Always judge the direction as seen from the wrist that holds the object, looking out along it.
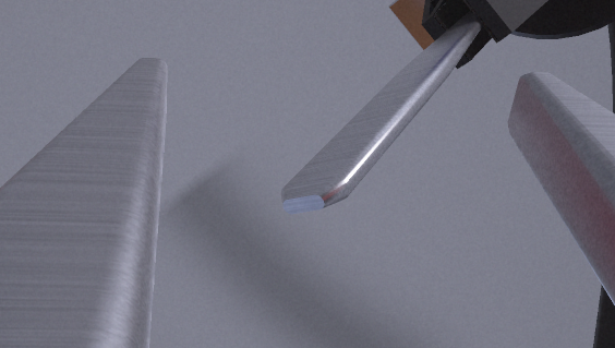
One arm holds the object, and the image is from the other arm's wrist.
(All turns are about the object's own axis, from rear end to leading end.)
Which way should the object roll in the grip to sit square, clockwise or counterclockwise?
Clockwise

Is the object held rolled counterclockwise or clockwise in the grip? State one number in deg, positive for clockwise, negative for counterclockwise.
-19.8
